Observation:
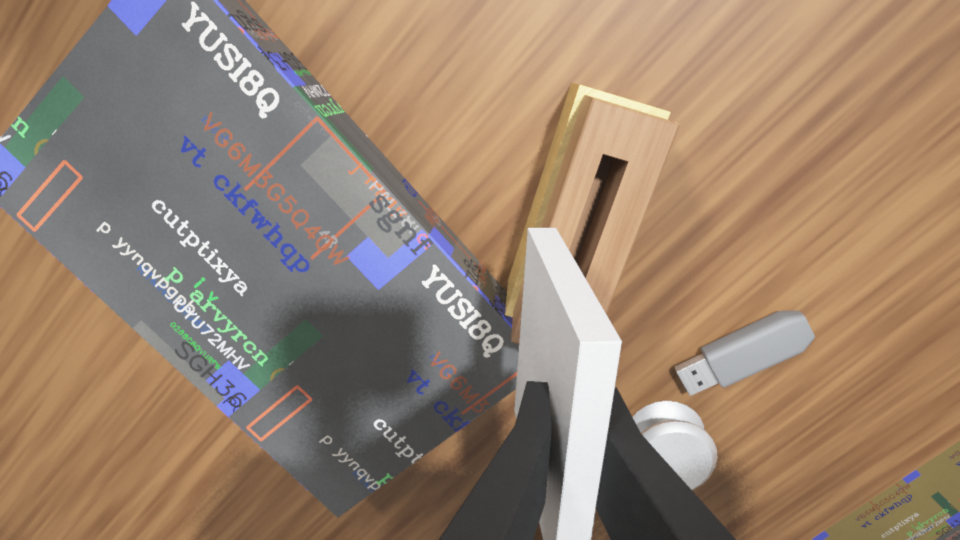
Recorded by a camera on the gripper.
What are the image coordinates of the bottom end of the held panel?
[533, 325]
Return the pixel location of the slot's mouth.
[582, 251]
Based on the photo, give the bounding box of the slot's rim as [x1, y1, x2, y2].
[540, 153, 628, 338]
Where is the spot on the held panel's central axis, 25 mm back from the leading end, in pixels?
[553, 383]
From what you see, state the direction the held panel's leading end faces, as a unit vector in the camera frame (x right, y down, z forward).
[-0.09, -0.41, 0.91]
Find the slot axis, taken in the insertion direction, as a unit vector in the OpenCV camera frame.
[0.07, -0.32, 0.95]
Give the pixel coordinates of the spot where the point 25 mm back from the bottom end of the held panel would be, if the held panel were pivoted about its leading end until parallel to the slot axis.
[534, 373]
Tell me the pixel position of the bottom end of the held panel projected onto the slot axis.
[589, 273]
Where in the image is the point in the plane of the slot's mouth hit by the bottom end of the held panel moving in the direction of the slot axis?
[532, 298]
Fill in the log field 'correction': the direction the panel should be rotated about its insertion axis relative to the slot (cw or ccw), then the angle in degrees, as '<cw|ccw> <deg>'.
cw 14
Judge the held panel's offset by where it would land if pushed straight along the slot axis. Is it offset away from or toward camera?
Away
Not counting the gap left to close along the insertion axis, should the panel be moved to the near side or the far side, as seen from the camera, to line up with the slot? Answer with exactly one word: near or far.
near
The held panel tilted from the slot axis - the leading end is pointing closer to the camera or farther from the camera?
Closer
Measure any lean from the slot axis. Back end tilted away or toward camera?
away
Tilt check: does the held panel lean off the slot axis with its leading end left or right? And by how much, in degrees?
8° left
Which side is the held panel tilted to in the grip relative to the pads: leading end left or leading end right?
Left
